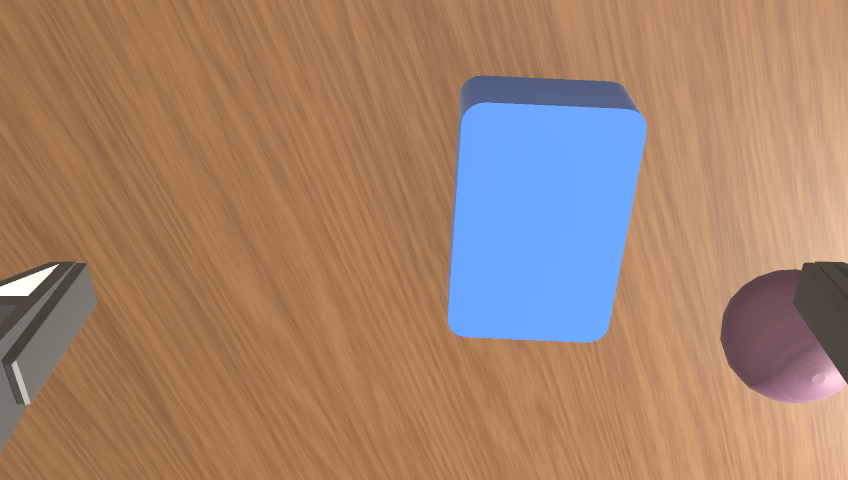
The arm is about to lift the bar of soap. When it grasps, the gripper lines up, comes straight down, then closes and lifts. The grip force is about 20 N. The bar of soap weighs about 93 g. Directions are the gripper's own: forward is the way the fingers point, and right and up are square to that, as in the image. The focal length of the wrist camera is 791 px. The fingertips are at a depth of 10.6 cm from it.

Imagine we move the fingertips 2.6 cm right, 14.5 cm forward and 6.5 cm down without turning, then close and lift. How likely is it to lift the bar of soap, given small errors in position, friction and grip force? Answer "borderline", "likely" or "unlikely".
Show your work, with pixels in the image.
Open fingertips: (377, 211) and (660, 210)
Their height above the table: 1.2 cm
Way in: clear.
The fingers overlap it by 1.3 cm from their tips.
Width at the pads: 5.5 cm
Once gripped, the pads press on it head-on.
Weight: about 93 g
Center of mass: (536, 214), 0.1 cm horizontally from the middle of where it's gripped
The pads can hold that.
Answer: likely
